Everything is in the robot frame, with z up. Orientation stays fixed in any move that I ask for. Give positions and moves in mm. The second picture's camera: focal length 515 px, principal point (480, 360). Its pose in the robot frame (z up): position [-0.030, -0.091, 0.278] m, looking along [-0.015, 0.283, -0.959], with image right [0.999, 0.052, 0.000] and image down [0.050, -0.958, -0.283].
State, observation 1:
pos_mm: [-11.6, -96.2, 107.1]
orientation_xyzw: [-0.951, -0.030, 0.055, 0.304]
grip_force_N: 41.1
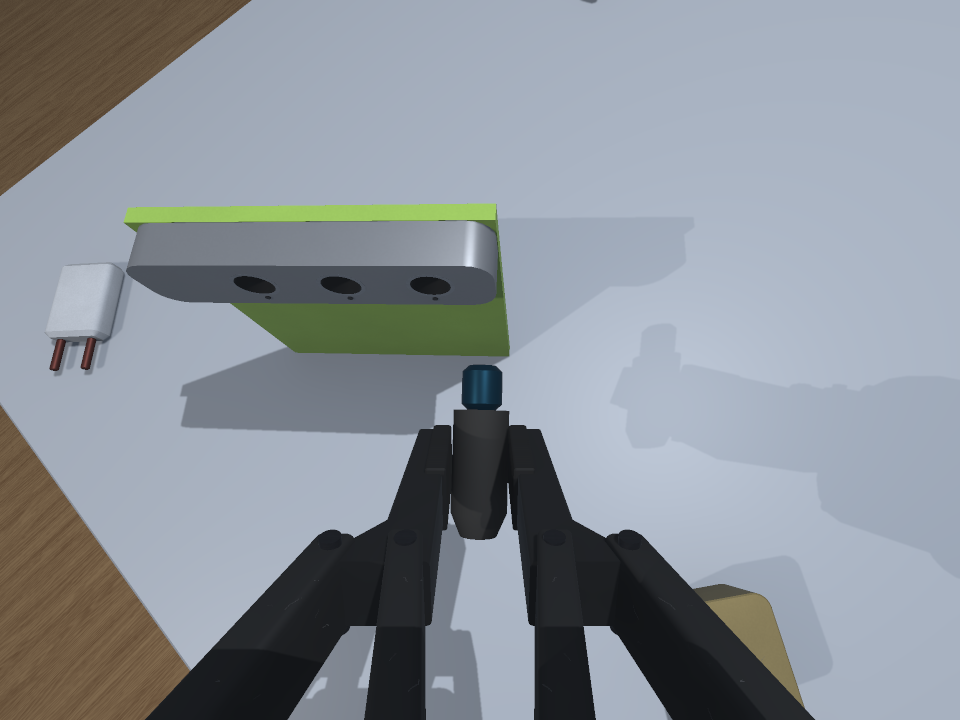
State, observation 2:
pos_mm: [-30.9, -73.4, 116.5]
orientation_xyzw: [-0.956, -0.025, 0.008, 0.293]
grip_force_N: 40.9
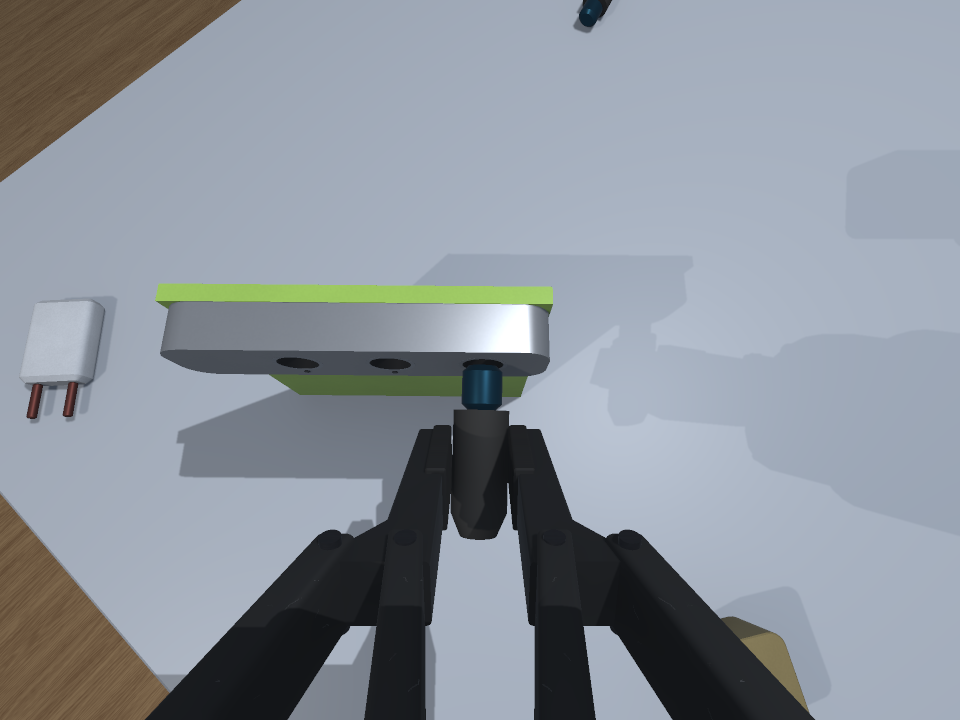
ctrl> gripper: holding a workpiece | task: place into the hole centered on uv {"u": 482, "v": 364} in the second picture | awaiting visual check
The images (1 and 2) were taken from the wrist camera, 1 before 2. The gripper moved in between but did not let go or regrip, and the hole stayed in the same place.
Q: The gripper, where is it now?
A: [-30.9, -73.4, 116.5]

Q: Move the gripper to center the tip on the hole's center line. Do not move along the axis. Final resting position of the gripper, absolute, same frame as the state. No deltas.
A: [-30.9, -73.4, 114.5]

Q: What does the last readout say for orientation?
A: [-0.956, -0.025, 0.008, 0.293]

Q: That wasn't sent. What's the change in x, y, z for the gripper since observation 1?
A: [-19.3, 22.8, 9.4]

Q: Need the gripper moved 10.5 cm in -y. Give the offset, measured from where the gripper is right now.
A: [0.0, -105.0, 0.0]
